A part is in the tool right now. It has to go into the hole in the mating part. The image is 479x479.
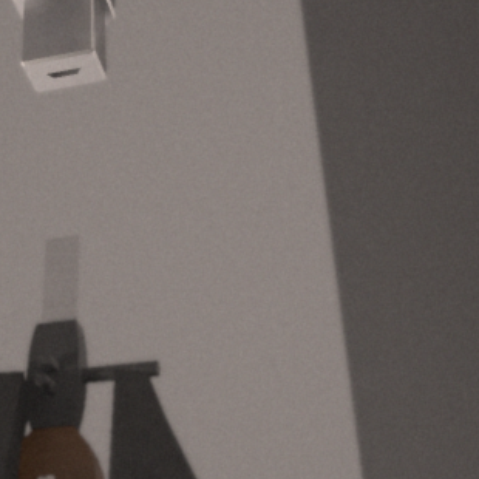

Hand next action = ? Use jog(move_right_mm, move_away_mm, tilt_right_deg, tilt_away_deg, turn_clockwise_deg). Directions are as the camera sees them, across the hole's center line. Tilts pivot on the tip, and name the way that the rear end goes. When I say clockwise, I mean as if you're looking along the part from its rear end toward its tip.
jog(0.0, 4.1, 2, -1, 0)
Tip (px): [63, 238]
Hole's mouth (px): [64, 73]
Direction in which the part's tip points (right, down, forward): [-0.04, -0.89, 0.45]
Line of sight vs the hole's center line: 48°
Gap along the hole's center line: 28.4 mm
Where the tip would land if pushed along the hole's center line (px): [64, 51]
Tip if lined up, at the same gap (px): [63, 256]
